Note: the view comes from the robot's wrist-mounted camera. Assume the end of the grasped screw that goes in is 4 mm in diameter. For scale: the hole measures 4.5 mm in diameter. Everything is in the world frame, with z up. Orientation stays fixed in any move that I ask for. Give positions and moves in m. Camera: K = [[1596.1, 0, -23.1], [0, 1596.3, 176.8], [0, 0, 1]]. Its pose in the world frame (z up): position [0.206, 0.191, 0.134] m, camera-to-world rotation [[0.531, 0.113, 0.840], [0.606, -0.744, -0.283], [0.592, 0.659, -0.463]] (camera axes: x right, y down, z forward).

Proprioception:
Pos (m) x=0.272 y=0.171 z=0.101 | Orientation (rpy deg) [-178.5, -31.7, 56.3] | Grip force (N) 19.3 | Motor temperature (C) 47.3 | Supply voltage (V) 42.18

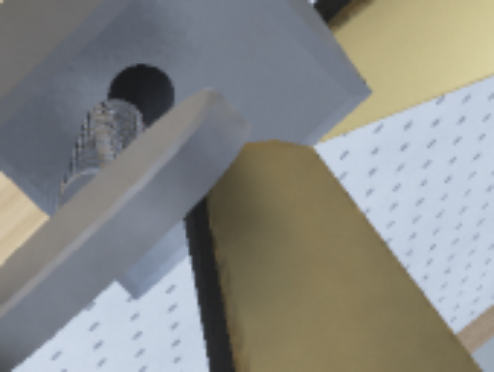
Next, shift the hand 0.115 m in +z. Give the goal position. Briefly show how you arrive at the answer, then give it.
Now at x=0.272 y=0.171 z=0.101
Move by x=0.000 y=0.000 z=0.115
x: 0.272 + 0.000 = 0.272
y: 0.171 + 0.000 = 0.171
z: 0.101 + 0.115 = 0.216
Final answer: x=0.272 y=0.171 z=0.216

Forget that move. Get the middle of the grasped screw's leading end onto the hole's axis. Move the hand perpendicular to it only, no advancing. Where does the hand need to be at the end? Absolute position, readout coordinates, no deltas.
x=0.273 y=0.172 z=0.102
